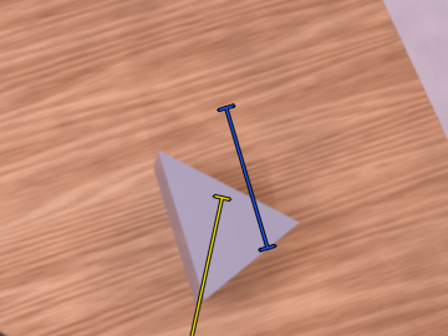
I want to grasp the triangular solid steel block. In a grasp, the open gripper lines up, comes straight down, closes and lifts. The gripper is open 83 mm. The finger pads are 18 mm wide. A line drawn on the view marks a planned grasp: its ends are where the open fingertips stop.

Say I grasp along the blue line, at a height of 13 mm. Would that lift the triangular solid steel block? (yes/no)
no
